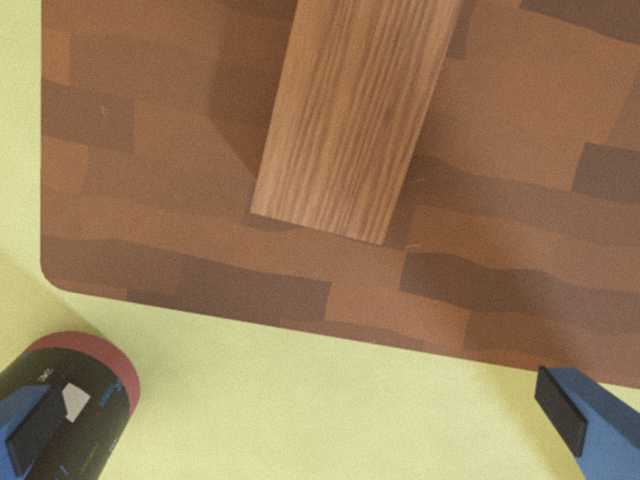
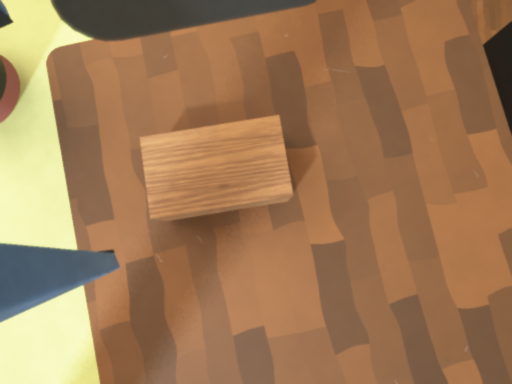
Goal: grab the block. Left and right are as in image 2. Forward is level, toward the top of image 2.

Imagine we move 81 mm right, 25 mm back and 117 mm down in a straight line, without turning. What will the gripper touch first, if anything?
The block
